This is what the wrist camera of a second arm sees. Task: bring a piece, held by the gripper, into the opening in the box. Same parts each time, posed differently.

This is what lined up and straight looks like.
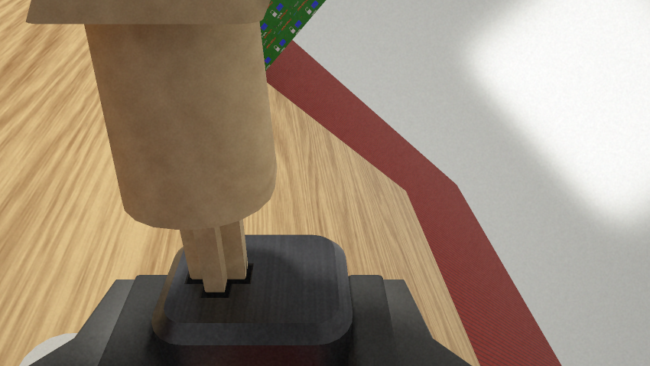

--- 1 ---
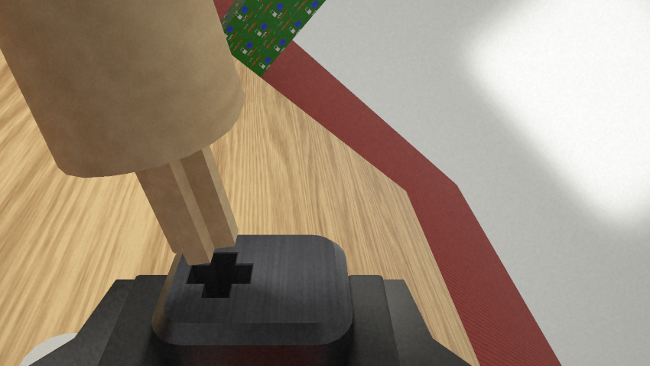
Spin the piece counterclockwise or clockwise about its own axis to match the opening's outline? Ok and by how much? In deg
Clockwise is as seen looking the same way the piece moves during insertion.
counterclockwise, 1°

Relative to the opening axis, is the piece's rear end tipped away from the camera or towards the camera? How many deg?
away, 3°

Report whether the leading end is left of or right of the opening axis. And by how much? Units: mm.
left, 1.0 mm
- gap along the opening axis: 9.6 mm

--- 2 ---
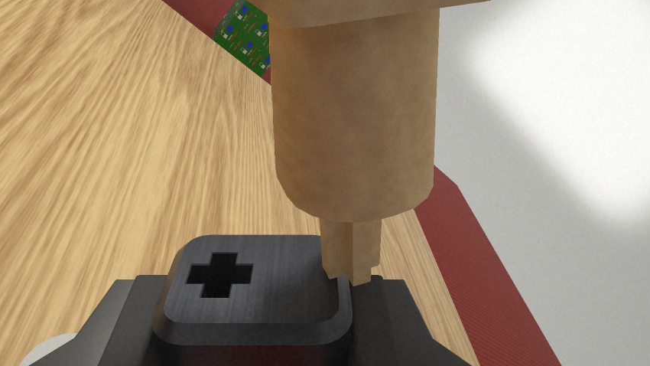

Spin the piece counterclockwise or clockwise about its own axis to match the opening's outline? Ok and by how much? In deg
clockwise, 18°

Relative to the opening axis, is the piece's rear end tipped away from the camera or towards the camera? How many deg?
0°

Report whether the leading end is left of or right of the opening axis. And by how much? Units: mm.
right, 19.7 mm
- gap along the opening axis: 0.4 mm

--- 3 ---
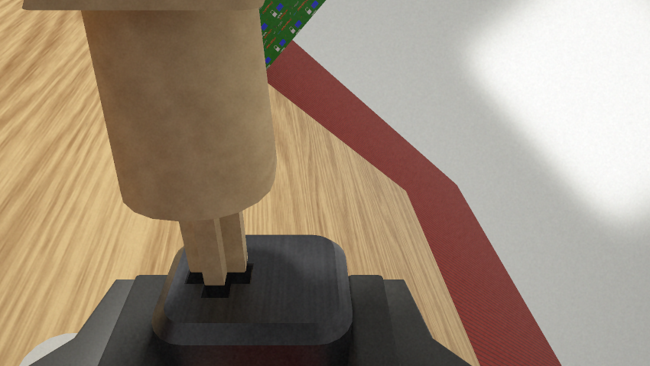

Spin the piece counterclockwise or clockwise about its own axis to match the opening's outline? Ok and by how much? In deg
0°

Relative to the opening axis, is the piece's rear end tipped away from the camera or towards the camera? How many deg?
0°

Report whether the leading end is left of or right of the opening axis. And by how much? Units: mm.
right, 0.1 mm
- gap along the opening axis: 1.2 mm

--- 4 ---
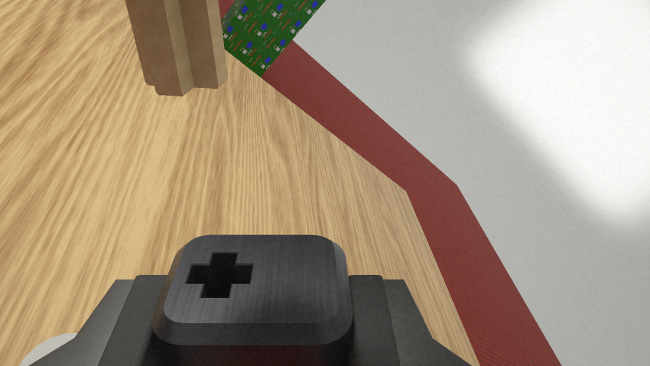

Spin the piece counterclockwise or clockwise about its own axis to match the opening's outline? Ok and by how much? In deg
counterclockwise, 12°

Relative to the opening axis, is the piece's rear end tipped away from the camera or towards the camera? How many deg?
away, 1°
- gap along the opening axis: 29.3 mm
